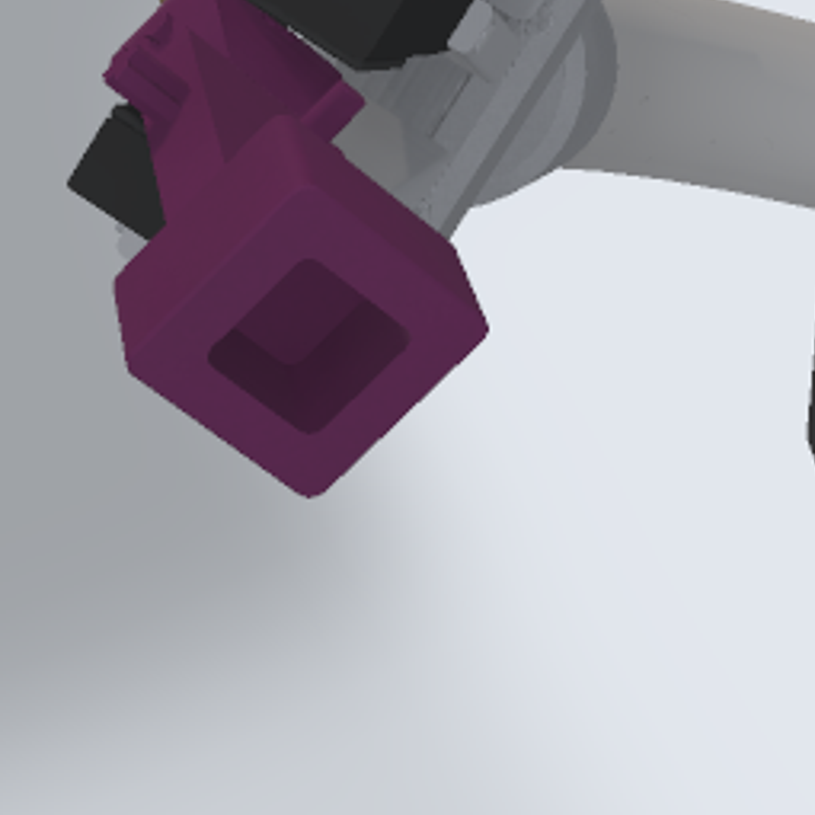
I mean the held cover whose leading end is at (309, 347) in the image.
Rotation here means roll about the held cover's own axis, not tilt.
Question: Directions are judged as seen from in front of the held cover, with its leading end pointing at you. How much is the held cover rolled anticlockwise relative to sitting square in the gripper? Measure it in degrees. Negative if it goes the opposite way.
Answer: -9

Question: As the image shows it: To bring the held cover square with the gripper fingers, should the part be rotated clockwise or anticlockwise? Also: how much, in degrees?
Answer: 9° anticlockwise

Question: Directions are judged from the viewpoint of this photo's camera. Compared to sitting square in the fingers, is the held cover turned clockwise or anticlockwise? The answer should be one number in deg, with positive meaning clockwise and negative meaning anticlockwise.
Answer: +9

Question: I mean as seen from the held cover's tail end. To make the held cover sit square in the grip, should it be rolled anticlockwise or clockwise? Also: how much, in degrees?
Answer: 9° clockwise
